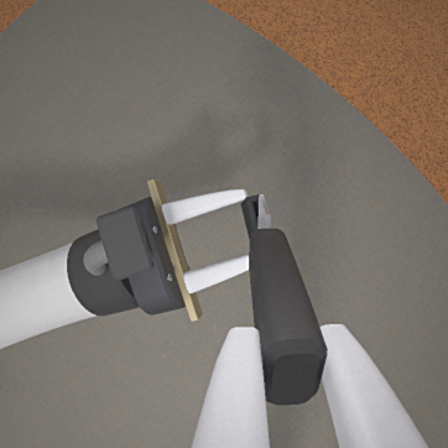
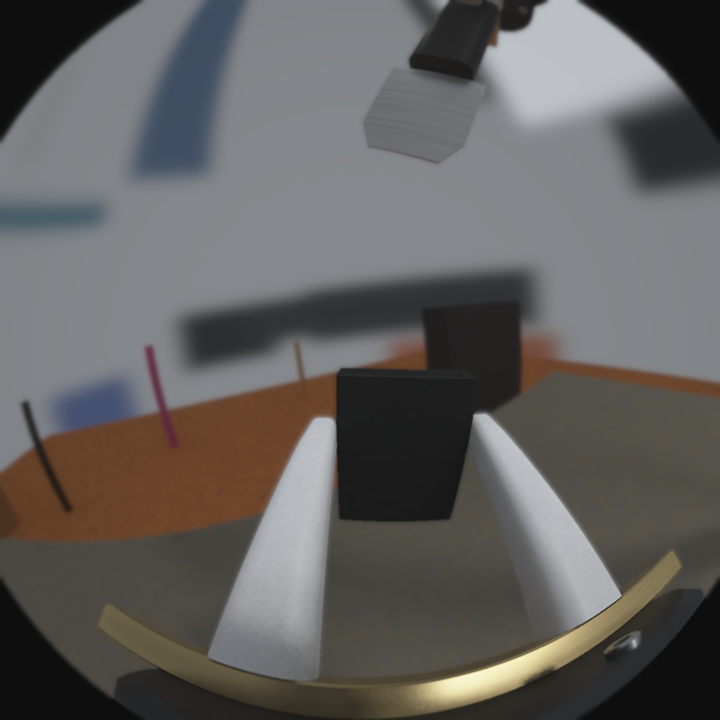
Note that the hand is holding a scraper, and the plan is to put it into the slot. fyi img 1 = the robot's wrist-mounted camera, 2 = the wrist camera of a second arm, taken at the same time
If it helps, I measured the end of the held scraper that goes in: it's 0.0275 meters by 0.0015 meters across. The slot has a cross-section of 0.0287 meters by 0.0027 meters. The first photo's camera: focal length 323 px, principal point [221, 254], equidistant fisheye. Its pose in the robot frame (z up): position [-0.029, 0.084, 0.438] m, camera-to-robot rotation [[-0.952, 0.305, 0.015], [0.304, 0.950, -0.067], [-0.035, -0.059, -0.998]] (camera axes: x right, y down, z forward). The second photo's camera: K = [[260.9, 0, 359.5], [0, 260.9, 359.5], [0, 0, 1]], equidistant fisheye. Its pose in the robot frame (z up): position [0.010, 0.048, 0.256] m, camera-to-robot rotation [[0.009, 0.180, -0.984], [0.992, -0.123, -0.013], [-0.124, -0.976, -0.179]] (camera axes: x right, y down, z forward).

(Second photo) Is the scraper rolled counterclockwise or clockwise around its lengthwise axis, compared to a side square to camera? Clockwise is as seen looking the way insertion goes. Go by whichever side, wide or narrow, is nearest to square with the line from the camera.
Clockwise
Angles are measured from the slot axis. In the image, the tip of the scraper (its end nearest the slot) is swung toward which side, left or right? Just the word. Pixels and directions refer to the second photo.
left
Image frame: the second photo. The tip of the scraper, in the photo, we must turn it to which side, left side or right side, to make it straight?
right
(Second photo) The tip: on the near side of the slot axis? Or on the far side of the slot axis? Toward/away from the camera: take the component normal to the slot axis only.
Near side
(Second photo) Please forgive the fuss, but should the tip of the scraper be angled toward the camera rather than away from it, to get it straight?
Yes
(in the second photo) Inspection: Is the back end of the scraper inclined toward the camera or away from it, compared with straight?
The back end is inclined 5° toward the camera.
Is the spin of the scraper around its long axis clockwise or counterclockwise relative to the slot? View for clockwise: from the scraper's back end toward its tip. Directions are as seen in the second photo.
Clockwise
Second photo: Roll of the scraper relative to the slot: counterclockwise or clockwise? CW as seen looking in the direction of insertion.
Clockwise
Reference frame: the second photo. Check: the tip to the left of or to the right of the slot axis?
Left
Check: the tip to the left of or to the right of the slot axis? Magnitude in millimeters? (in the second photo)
1.7 mm left
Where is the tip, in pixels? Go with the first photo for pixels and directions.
[259, 219]
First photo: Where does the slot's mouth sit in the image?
[260, 223]
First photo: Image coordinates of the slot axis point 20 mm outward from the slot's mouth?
[264, 222]
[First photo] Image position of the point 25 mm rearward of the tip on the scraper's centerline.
[264, 241]
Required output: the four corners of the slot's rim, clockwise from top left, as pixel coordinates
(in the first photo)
[252, 201], [256, 200], [267, 245], [263, 246]
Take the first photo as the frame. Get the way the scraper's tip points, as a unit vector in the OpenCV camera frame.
[0.03, -0.44, 0.90]
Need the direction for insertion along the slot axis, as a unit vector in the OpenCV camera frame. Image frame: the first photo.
[-0.01, -0.08, 1.00]
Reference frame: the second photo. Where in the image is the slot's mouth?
[407, 373]
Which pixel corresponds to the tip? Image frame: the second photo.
[401, 153]
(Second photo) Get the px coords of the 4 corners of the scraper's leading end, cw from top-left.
[367, 146], [437, 162], [437, 164], [368, 147]
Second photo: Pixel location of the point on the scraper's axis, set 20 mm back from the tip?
[425, 102]
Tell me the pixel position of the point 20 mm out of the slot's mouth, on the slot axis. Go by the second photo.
[410, 295]
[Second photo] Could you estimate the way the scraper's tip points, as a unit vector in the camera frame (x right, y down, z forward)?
[-0.36, 0.88, 0.31]
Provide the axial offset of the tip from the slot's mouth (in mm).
56.5
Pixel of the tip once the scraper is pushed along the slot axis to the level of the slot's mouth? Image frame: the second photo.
[400, 380]
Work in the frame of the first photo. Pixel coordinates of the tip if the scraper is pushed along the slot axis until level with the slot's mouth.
[247, 222]
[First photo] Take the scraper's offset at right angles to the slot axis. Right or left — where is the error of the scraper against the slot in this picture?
Left
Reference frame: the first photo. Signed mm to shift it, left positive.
-7.8 mm
